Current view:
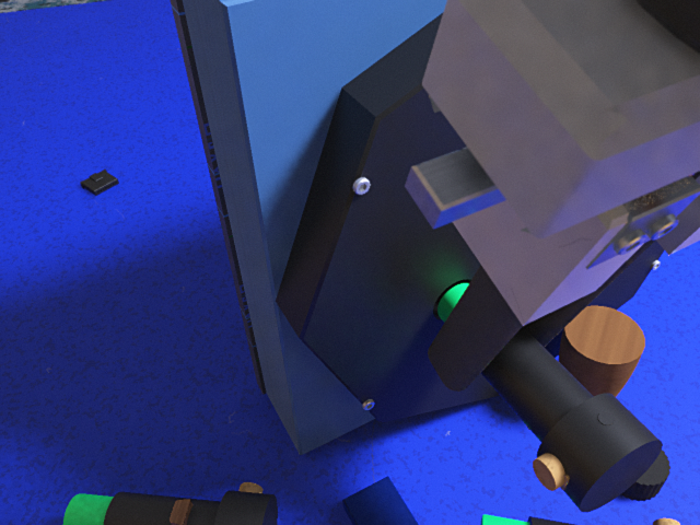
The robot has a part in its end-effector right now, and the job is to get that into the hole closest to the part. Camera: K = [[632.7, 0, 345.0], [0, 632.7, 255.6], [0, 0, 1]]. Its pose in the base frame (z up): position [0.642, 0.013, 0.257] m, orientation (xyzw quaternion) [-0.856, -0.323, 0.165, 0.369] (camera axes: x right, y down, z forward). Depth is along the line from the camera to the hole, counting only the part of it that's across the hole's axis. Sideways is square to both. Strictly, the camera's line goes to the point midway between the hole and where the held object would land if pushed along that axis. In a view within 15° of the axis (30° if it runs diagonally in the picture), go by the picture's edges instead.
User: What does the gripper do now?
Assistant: It's lined up and straight, so push it straight in.
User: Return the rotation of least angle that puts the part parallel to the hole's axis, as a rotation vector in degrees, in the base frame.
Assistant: [0, 0, 0]
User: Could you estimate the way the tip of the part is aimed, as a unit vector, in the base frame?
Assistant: [-0.94, 0.33, 0.00]
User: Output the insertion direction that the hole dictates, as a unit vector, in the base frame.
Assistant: [-0.94, 0.33, 0.00]
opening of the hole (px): (455, 300)
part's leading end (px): (455, 300)
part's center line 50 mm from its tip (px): (549, 400)
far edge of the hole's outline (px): (464, 309)
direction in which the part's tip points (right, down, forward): [-0.47, -0.58, 0.66]
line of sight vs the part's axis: 58°
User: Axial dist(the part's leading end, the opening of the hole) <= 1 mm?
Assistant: yes
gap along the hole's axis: 0.2 mm
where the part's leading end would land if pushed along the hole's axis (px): (455, 300)
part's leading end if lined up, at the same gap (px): (455, 300)
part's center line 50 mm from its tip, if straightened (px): (549, 400)
